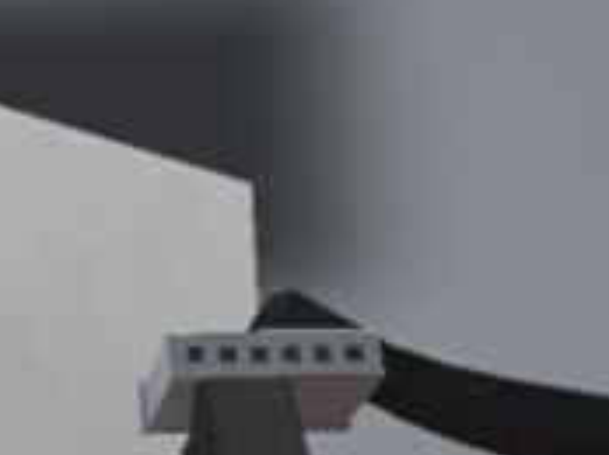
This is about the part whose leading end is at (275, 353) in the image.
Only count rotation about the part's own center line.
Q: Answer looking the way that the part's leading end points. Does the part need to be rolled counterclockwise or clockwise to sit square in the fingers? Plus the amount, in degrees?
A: Counterclockwise, 32°
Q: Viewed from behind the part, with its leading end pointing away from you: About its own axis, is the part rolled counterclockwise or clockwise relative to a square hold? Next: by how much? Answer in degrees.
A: Clockwise, 32°
